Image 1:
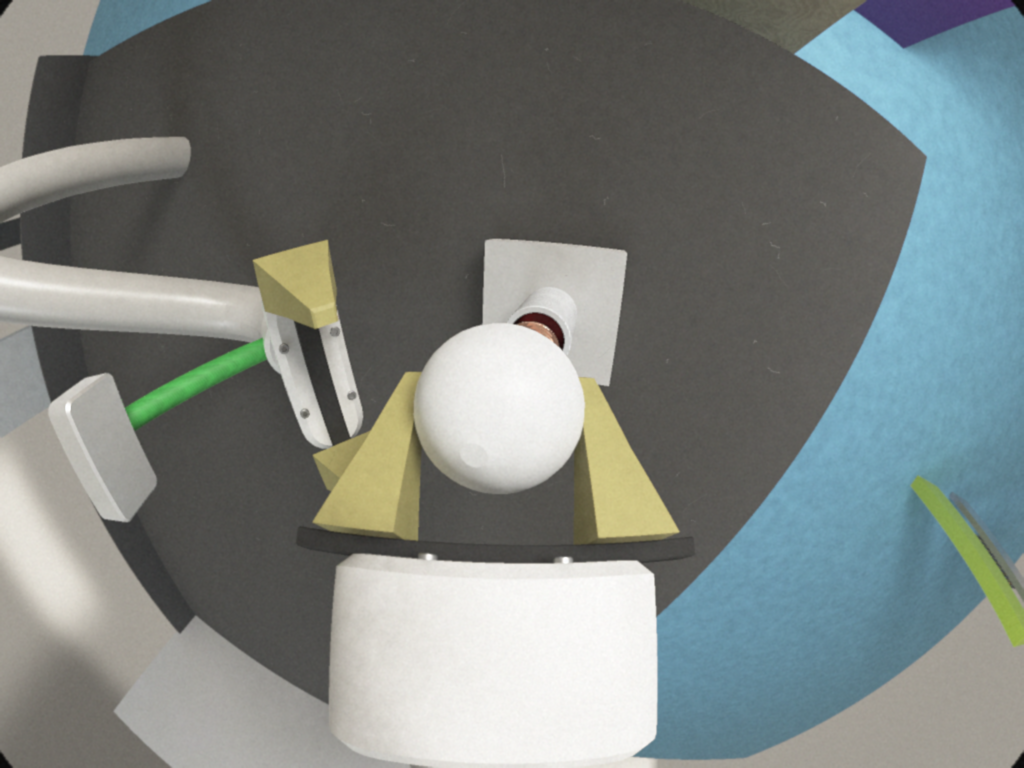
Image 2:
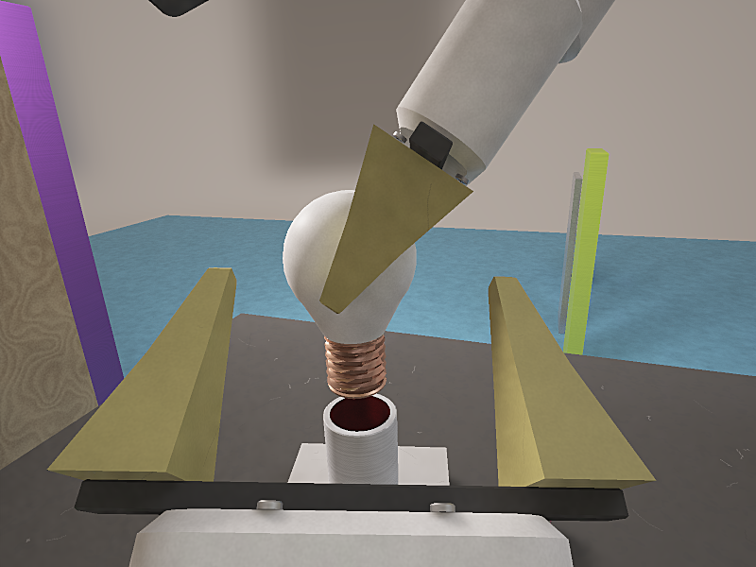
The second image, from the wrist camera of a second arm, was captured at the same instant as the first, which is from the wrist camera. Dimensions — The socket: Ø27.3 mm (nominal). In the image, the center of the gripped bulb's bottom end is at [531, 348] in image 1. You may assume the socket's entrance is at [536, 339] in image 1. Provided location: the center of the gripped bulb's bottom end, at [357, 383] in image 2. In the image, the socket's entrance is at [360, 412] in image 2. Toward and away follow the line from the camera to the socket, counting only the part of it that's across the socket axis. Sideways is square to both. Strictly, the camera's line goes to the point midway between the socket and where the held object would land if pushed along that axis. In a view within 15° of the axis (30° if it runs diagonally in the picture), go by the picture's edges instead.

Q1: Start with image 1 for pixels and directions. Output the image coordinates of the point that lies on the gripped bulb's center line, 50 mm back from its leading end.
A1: [504, 398]
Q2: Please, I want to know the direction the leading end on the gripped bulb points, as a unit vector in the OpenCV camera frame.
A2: [0.22, -0.40, 0.89]
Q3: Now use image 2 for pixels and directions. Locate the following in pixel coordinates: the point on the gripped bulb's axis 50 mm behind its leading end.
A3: [351, 275]
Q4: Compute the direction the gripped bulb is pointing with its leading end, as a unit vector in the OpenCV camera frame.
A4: [0.03, 0.94, 0.34]
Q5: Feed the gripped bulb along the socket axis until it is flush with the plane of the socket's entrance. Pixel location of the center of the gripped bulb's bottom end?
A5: [358, 412]
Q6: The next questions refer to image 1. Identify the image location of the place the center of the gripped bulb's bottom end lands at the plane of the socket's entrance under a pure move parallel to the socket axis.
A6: [536, 338]
